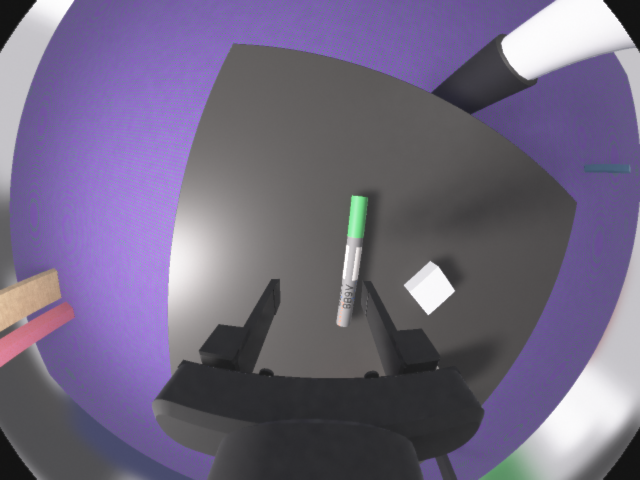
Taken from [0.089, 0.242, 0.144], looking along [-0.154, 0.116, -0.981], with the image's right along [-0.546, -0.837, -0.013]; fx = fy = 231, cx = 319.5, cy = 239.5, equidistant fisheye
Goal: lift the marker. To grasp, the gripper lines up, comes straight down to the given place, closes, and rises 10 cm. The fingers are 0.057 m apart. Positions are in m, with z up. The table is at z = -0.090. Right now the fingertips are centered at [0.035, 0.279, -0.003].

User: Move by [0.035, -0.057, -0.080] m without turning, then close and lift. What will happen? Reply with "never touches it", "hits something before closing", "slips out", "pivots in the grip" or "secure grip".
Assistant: secure grip

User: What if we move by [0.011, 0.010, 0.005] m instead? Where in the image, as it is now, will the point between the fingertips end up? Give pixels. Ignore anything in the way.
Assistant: [300, 289]

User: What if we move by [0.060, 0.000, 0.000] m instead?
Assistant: [271, 219]
